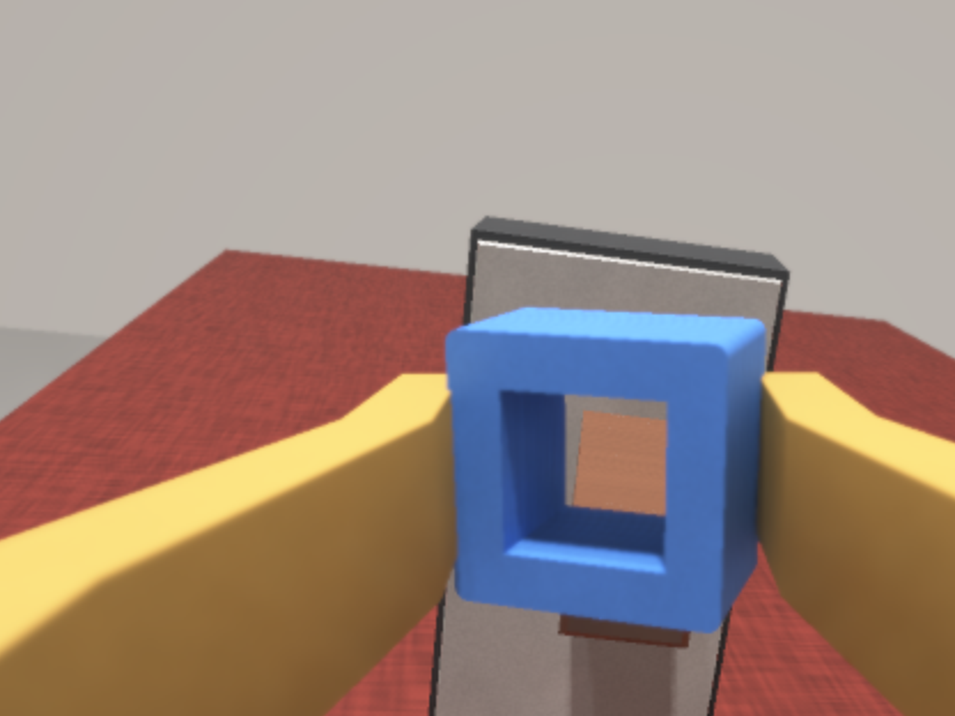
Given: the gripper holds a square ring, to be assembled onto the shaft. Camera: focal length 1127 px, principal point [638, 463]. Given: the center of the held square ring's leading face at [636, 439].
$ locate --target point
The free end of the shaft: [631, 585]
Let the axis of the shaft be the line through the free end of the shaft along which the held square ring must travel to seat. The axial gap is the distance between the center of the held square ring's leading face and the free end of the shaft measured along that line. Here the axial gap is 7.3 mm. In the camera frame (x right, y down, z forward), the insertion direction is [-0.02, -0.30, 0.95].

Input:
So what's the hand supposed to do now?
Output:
Swing the square ring's rear end 19 degrees right and 3 degrees away from the camera, pivoting on its leading end. Roll it 8 degrees clockwise, as seen from its rear end. Move the square ring 1.6 mm left and 23.9 mm away from the camera. Then guide it straight on.

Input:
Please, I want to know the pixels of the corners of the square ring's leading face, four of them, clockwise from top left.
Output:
[516, 306], [766, 319], [757, 573], [522, 546]

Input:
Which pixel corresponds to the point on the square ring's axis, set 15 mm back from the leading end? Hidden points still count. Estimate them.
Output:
[598, 468]

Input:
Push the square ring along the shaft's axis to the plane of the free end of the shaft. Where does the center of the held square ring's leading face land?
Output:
[635, 425]

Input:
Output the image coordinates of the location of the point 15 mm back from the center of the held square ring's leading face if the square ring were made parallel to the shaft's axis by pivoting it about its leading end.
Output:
[639, 475]

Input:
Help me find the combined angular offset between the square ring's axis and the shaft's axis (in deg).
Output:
19
